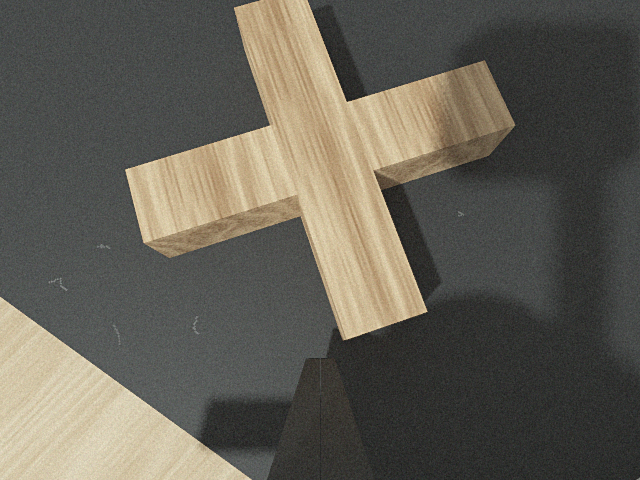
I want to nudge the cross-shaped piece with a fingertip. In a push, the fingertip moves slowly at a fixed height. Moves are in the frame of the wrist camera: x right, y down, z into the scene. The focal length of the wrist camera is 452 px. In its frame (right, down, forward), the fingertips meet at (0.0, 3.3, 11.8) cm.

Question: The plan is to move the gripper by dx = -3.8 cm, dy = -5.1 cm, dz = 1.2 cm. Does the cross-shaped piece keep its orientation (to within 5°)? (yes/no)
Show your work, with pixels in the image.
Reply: The push goes from (320, 367) to (189, 178).
In the image, it goes mostly up.
The center of mass is at (322, 162). Projected to the push's height, it's at (322, 157).
The push's line passes left of the center of mass.
Pushing up, left of the center of mass, turns it clockwise.
Answer: no
